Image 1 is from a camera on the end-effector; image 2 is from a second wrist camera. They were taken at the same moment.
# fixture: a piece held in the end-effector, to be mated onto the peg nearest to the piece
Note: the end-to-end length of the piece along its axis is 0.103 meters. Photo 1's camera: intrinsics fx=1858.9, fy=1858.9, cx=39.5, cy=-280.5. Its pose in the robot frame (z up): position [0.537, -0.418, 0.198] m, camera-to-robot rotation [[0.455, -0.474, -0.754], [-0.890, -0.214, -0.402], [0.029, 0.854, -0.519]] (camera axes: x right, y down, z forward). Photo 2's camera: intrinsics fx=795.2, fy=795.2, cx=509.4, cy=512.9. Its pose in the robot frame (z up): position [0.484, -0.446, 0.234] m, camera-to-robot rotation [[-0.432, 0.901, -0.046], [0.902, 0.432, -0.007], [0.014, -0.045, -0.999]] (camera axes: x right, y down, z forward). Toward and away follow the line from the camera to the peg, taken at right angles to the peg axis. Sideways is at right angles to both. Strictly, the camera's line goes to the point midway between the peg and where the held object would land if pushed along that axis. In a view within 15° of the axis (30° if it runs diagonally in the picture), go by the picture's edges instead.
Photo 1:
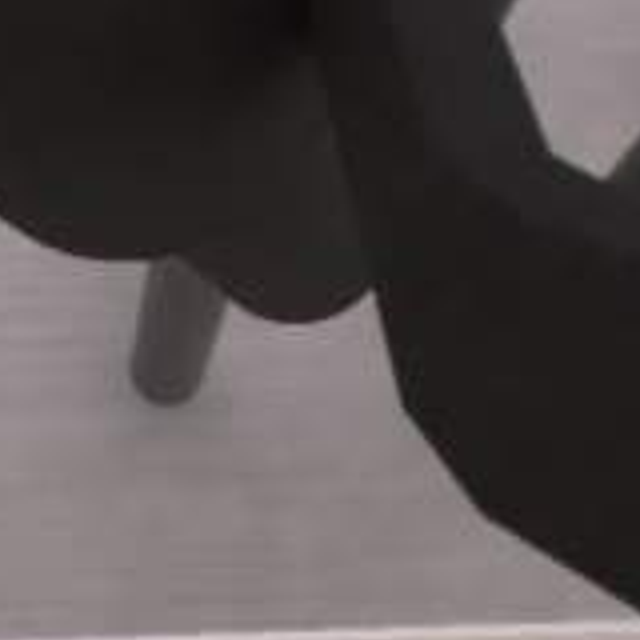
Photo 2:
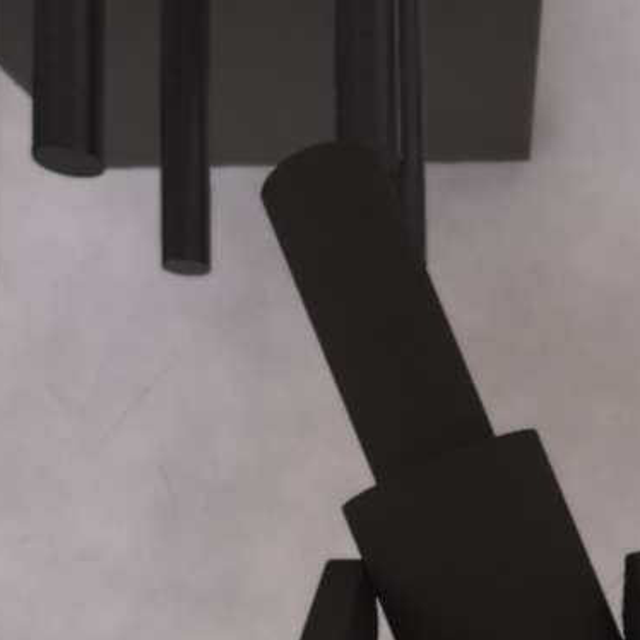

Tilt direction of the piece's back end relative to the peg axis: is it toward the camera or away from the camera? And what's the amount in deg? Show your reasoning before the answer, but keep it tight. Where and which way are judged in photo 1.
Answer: Leading end at (297, 220)
20 mm back along its center line: (173, 87)
If it were straight, that would be at (358, 72)
The difference has a component of 64.0 px toward the camera
At about 23.94 px/mm, that's 64.0 / 23.94 = 2.7 mm
Its back end leans asin(2.7 / 20) = 8° that way, so its leading end points away from the camera
So: toward, 8°
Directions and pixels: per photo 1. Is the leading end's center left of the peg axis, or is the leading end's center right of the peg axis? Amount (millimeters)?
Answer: right, 4.5 mm
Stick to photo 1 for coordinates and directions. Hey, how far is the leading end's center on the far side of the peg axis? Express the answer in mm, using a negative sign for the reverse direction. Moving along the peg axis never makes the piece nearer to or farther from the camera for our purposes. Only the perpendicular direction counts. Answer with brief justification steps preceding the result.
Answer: Photo 1: leading end at (297, 220), peg at (221, 160)
Photo 2: leading end at (321, 177), peg at (368, 157)
Let g be the gap along the axis, d the offset away from photo 1's camera, and s the offset to the right in photo 1
s ≈ 4.5 mm
In photo 1 it looks -1.7 mm out along the axis: 0.32 g + 0.94 d - 0.07 s = -1.7
In photo 2 it looks 1.6 mm out along the axis: 0.89 g + 0.43 d - 0.11 s = 1.6
Solving: g = 3.7 mm, d = -2.7 mm
So: -2.7
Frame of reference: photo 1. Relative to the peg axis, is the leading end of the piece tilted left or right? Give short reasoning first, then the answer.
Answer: Leading end at (297, 220)
20 mm back along its center line: (173, 87)
If it were straight, that would be at (358, 72)
The difference has a component of 170.4 px left
At about 25.85 px/mm, that's 170.4 / 25.85 = 6.6 mm
Its back end leans asin(6.6 / 20) = 19° that way, so its leading end points right
So: right
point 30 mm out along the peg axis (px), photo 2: (374, 516)
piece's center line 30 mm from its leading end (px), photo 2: (466, 533)
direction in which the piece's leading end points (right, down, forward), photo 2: [-0.38, -0.92, 0.03]
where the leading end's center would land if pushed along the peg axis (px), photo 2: (320, 131)
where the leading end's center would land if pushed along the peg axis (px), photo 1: (288, 242)
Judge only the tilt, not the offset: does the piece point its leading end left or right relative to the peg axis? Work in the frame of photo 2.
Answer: left
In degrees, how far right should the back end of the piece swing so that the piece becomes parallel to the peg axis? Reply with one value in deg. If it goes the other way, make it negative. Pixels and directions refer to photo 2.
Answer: -21
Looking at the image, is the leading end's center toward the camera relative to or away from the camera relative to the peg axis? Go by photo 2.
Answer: toward
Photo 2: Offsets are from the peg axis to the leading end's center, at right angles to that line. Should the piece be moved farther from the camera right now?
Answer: Yes
